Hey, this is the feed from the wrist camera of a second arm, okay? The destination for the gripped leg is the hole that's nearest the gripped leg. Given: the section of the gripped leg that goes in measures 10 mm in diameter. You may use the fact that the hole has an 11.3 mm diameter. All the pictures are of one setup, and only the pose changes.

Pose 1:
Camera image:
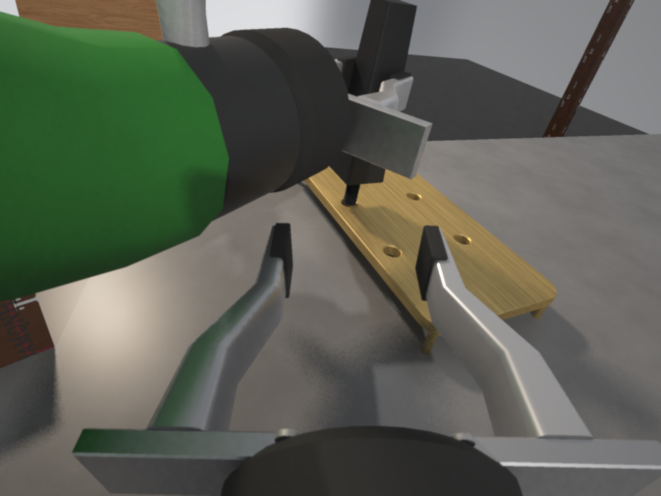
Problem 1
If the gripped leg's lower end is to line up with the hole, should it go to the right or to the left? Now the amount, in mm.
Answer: 0.0 mm

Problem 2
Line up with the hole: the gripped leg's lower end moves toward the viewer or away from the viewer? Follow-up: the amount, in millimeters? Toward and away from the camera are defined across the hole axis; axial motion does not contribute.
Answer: 0.0 mm

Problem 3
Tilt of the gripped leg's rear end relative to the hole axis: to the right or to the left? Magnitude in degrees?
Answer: 0 deg
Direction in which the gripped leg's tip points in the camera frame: [-0.16, 0.79, 0.59]

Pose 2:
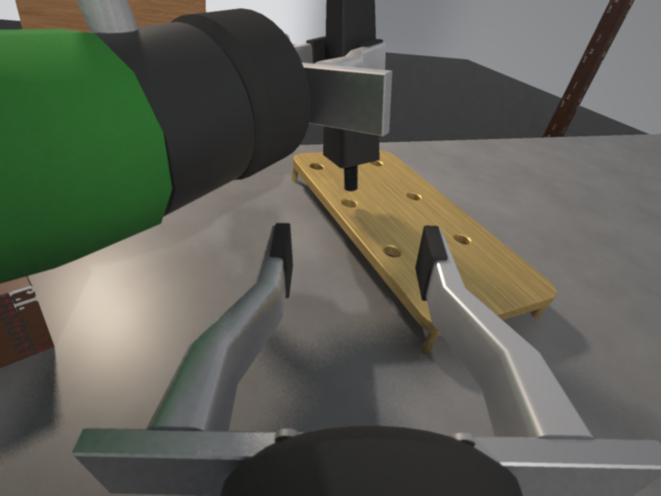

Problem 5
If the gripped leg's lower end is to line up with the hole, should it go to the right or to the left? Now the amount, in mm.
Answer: Right, 1.2 mm

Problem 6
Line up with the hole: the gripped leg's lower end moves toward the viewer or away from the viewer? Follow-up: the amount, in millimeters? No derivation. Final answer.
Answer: Away, 2.3 mm

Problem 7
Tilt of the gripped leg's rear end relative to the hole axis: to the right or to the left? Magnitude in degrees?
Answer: Left, 11 deg
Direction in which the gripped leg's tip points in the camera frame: [0.03, 0.82, 0.57]

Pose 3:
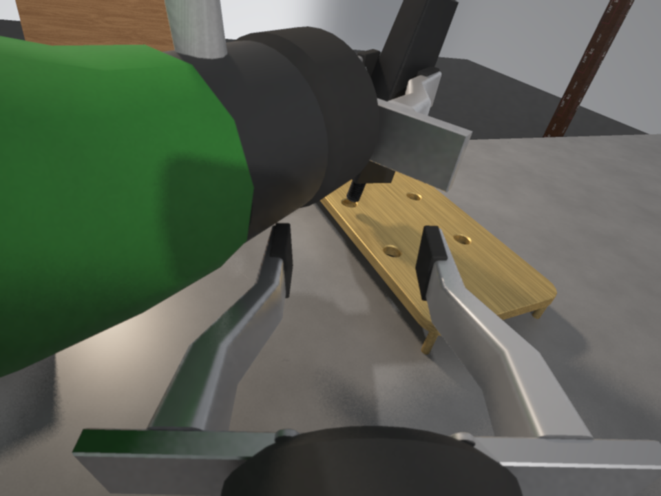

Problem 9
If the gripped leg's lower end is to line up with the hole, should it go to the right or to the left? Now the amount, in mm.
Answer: Left, 1.6 mm

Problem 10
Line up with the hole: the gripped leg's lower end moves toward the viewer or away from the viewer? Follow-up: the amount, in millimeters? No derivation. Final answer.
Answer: Away, 9.7 mm

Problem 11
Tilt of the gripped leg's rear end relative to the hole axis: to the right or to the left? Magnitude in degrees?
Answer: Right, 8 deg
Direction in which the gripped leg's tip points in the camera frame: [-0.28, 0.71, 0.64]

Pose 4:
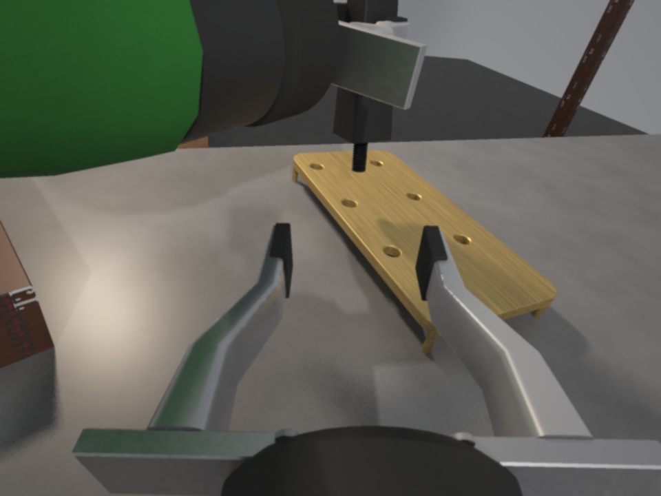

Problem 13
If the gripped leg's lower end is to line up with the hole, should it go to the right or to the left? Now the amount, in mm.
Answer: Left, 1.3 mm

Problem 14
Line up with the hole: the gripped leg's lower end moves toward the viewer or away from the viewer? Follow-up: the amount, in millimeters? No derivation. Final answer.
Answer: Away, 1.4 mm

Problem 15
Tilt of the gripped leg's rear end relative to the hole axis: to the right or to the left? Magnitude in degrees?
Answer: Left, 8 deg
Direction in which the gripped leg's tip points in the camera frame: [-0.04, 0.86, 0.50]
